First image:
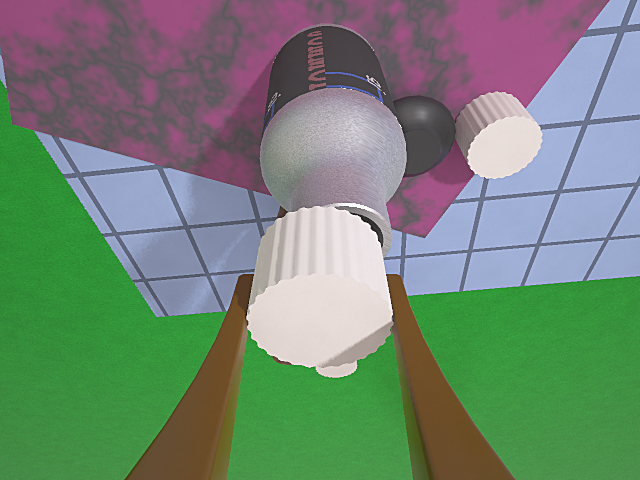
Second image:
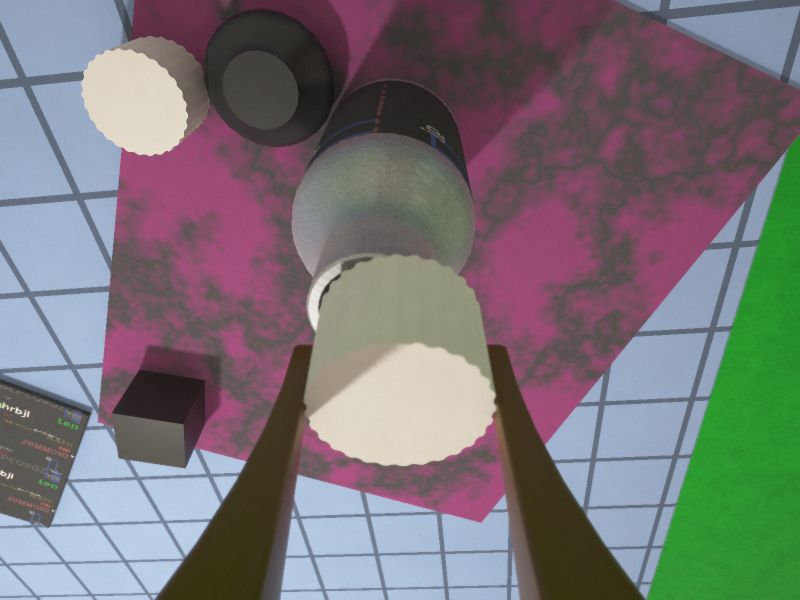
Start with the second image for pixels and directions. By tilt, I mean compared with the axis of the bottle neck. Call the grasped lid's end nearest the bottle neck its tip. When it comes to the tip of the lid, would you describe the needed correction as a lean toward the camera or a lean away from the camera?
Away
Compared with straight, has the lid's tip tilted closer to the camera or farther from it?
Closer to the camera.
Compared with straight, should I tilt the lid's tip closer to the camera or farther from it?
Farther from the camera.
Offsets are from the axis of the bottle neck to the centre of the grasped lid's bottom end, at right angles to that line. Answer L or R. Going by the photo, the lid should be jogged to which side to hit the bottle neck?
L
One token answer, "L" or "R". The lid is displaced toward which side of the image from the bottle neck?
R
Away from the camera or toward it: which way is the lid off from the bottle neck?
toward
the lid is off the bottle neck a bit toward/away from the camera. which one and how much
toward, 1 mm
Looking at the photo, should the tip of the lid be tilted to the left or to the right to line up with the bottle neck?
To the right.
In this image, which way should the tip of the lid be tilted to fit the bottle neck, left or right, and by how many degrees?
Right, 2.1 degrees
